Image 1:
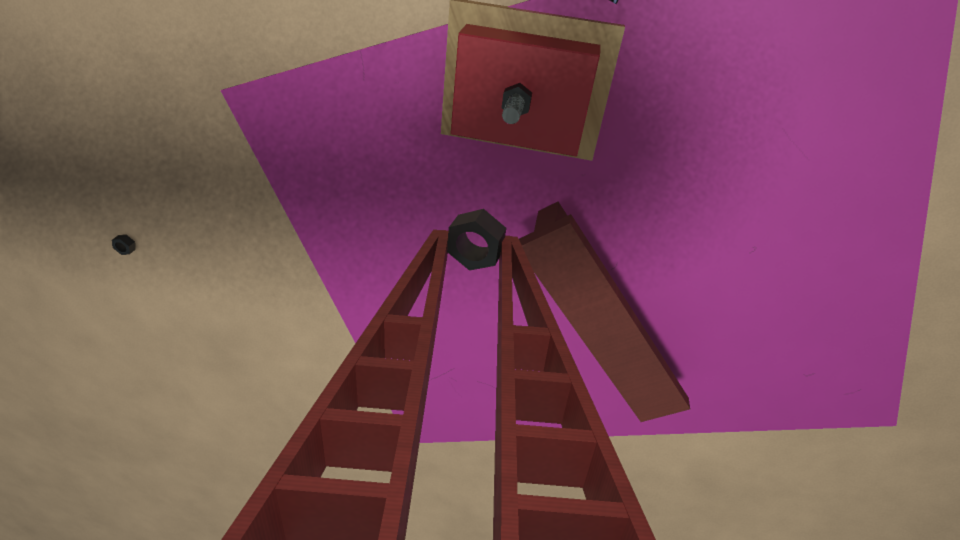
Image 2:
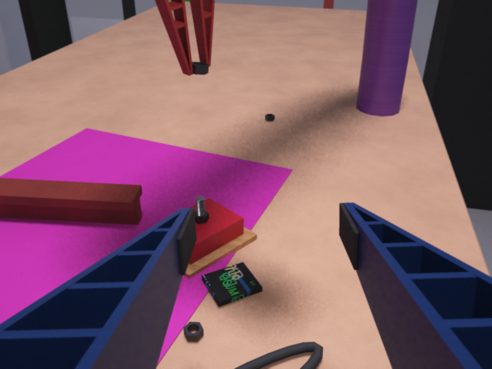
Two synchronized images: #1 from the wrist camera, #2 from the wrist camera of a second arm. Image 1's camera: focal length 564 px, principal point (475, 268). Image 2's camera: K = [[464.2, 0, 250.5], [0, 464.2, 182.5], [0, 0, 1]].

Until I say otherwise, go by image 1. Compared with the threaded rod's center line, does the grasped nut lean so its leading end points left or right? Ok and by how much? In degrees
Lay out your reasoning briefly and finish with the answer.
Leading end at (481, 232)
10 mm back along its center line: (462, 261)
If it were straight, that would be at (470, 262)
The difference has a component of 7.7 px left
At about 5.68 px/mm, that's 7.7 / 5.68 = 1.4 mm
Its rear end leans asin(1.4 / 10) = 8° that way, so its leading end points right
Final answer: Right, 8 deg
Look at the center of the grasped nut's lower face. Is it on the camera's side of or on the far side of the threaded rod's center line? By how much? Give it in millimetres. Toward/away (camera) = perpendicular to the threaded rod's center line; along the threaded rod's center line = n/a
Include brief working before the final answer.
Image 1: leading end at (481, 232), threaded rod at (510, 115)
Image 2: leading end at (198, 72), threaded rod at (200, 197)
Let g be the gap along the axis, d the offset away from image 1's camera, and s the offset to the right in image 1
s ≈ 3.1 mm
In image 1 it looks 21.9 mm out along the axis: 0.37 g + 0.93 d - 0.02 s = 21.9
In image 2 it looks 69.2 mm out along the axis: 0.85 g + 0.47 d - 0.24 s = 69.2
Solving: g = 88.8 mm, d = -11.7 mm
Final answer: Camera's side, 11.7 mm
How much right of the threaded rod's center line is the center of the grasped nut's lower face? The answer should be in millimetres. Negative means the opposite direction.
3.1
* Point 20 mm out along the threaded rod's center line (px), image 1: (501, 139)
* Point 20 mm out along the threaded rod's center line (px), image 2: (198, 171)
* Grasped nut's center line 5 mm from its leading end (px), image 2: (199, 63)
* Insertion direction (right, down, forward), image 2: [-0.01, 0.86, 0.50]
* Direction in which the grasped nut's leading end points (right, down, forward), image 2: [-0.11, 0.91, 0.41]
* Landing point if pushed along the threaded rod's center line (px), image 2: (204, 207)
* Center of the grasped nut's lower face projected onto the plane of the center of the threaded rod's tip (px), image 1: (532, 85)
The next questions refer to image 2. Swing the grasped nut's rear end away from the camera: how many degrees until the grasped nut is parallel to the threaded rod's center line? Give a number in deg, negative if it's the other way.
-5
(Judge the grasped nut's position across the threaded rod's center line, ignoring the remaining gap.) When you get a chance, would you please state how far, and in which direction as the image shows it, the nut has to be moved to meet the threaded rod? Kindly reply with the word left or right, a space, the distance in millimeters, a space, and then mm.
left 2.6 mm
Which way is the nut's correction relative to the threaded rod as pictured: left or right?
Left
